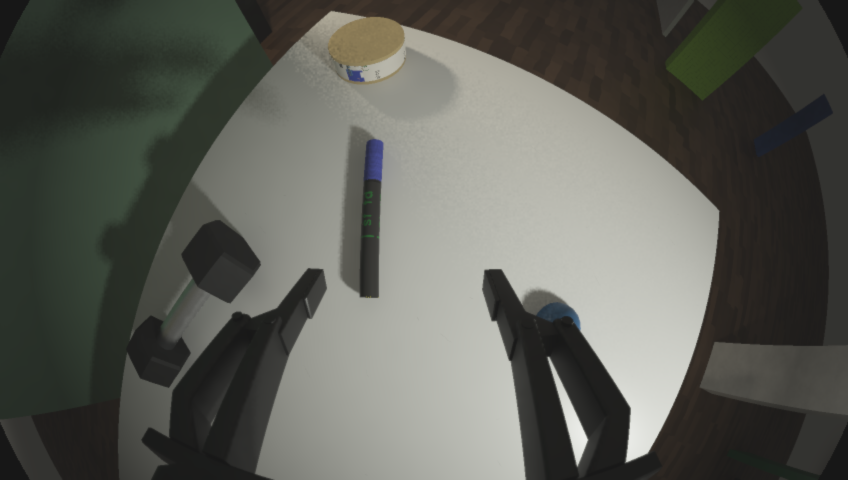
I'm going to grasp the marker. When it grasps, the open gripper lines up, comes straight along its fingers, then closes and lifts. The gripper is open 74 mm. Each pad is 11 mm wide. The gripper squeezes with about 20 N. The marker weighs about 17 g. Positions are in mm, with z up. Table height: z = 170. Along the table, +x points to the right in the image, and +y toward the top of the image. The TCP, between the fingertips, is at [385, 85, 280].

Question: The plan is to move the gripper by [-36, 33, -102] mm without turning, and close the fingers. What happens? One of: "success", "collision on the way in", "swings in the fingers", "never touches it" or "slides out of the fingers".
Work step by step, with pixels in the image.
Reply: Open fingertips: [327, 246] and [413, 246]
Their height above the table: 9 mm
Way in: clear.
The fingers overlap it by 13 mm from their tips.
Width at the pads: 15 mm
Once gripped, the pads press on it head-on.
Weight: about 17 g
Center of mass: [370, 214]
The pads can hold that.
Answer: success
